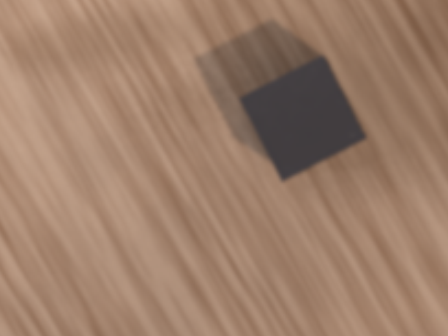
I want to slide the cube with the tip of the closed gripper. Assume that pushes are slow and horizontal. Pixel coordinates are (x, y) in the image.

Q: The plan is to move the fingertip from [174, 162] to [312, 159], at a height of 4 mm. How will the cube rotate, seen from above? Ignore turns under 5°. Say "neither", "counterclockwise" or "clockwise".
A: counterclockwise
